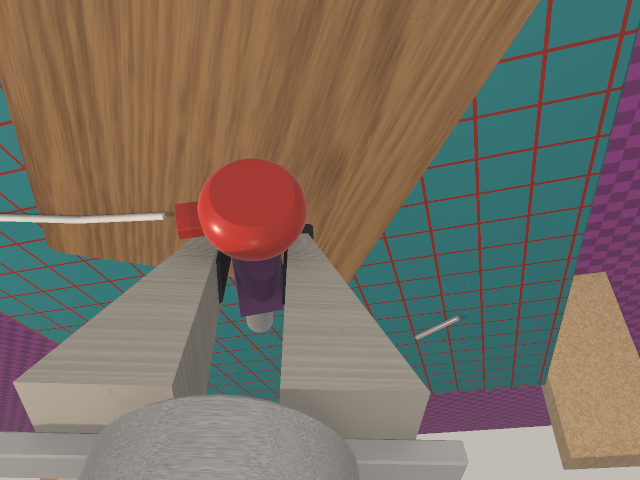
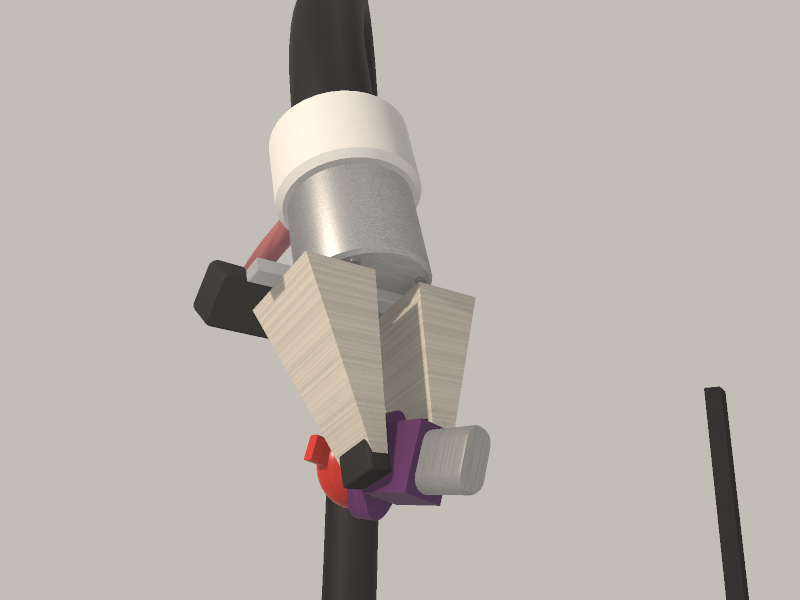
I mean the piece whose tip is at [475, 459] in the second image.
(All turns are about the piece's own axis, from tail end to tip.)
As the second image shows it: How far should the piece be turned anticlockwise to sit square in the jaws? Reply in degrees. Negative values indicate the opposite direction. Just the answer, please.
+13
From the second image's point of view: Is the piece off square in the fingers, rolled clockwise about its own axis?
yes
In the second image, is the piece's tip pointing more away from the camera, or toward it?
toward
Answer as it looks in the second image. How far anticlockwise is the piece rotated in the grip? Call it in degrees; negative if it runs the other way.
-13
